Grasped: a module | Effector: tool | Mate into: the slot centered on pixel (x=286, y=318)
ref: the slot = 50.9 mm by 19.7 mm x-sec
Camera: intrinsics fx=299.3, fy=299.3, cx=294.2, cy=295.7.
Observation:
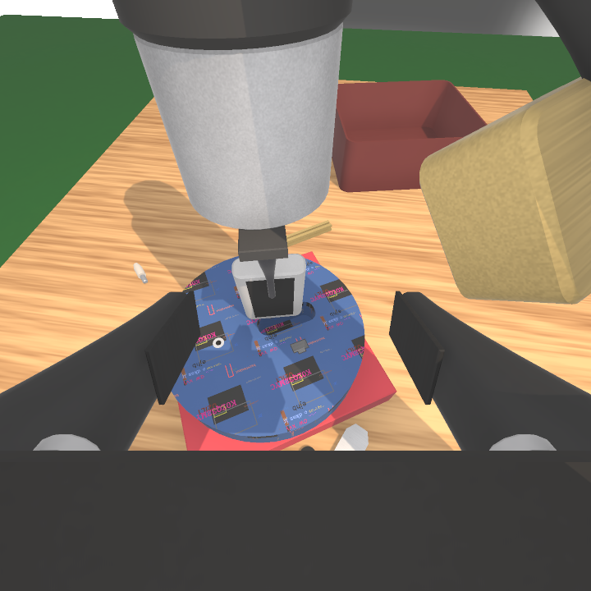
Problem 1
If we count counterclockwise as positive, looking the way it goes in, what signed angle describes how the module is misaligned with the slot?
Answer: -17°

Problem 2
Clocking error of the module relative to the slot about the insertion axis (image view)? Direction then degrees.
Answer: CW 17 deg

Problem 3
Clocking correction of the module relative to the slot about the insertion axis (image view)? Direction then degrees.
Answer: CCW 17 deg

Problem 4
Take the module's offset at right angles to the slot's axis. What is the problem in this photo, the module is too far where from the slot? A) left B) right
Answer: A

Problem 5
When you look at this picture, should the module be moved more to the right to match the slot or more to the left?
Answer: right

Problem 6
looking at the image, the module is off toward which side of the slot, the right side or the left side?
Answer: the left side

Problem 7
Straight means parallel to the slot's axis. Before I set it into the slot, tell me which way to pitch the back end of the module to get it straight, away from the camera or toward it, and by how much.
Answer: Away from the camera by 9°

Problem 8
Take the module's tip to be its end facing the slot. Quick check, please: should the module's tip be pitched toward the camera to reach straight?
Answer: Yes

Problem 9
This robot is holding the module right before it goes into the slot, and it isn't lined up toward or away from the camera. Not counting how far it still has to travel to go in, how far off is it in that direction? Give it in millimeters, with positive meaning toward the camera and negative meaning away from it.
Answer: -8.1 mm
